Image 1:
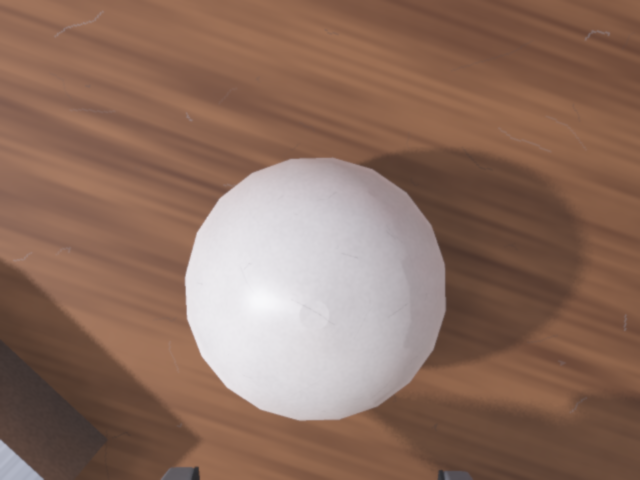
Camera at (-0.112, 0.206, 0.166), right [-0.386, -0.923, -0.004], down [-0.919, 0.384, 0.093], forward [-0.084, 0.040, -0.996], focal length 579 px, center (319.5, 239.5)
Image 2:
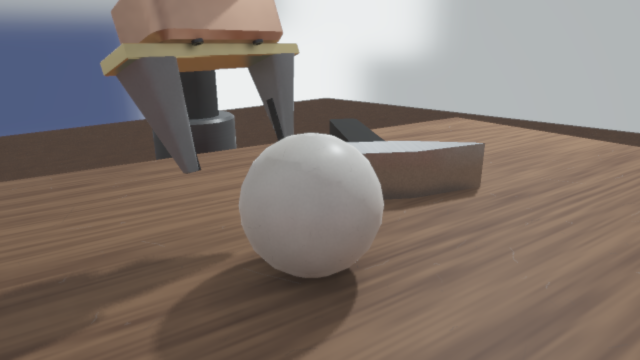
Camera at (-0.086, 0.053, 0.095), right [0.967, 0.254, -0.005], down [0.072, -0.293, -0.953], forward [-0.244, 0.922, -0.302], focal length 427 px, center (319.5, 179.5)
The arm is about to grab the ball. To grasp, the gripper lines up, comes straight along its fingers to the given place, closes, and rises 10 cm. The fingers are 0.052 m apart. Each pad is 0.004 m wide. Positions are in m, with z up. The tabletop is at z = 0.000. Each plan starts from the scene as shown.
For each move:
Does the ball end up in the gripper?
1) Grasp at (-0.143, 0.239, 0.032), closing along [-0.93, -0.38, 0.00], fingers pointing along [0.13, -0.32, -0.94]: No
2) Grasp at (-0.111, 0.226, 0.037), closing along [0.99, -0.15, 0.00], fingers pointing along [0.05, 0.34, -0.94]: No
